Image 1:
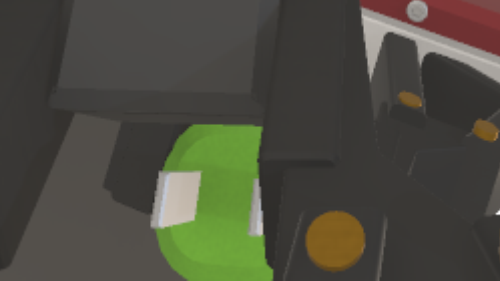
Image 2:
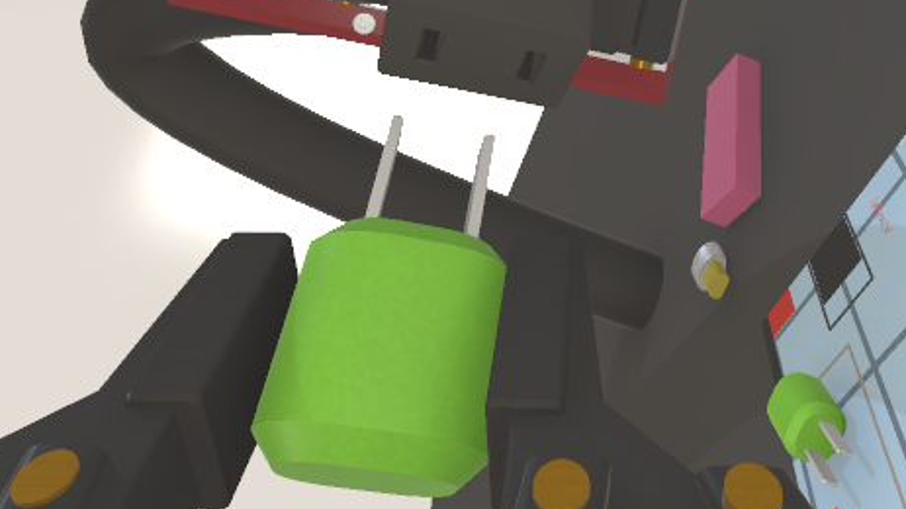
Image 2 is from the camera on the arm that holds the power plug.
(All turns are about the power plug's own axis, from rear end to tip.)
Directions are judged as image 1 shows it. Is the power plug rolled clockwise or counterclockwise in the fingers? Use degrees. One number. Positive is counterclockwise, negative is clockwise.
15
